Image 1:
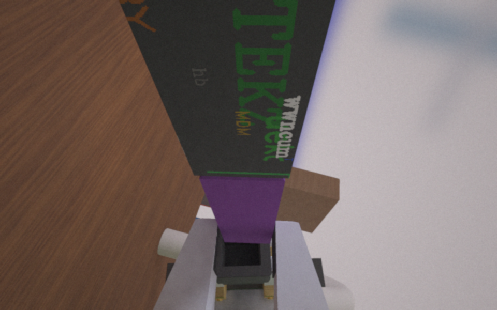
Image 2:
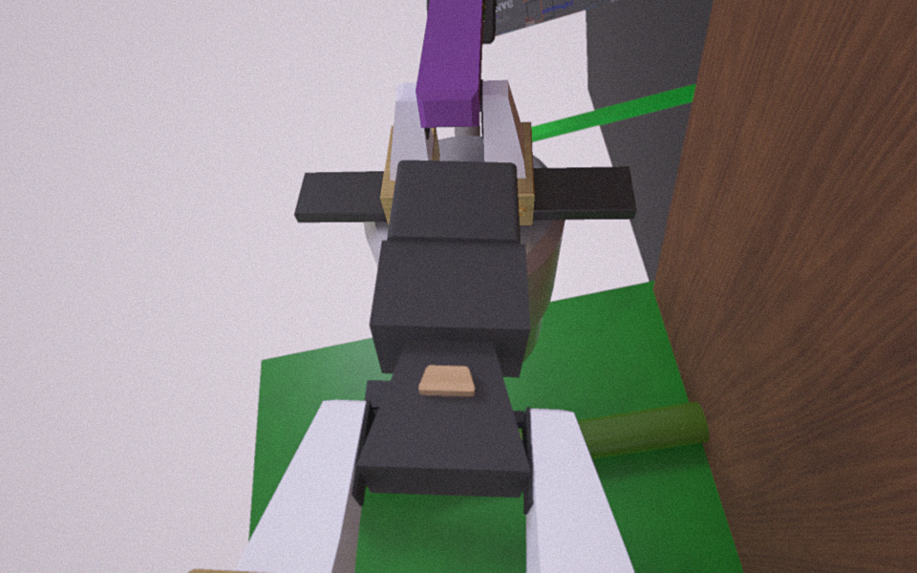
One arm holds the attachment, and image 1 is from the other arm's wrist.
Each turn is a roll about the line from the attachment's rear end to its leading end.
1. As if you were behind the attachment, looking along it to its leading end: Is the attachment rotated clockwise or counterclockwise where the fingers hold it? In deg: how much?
0 deg
